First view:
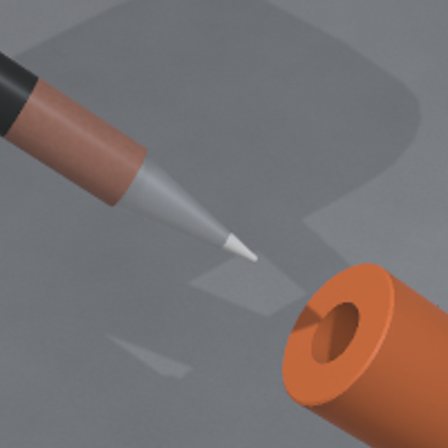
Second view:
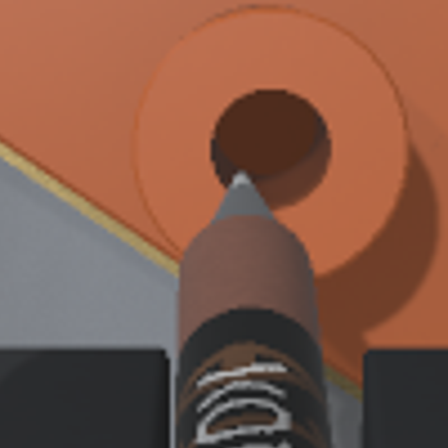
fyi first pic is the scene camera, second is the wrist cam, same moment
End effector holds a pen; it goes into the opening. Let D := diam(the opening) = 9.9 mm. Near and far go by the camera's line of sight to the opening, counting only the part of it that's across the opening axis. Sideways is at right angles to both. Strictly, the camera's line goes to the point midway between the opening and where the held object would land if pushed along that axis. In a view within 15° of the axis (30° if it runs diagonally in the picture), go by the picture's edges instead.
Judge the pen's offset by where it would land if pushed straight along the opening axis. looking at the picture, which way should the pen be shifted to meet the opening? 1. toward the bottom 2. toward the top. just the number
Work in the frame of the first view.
1

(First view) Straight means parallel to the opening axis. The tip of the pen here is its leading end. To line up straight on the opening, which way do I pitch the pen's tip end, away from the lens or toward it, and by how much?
Away from the lens, 14.6°
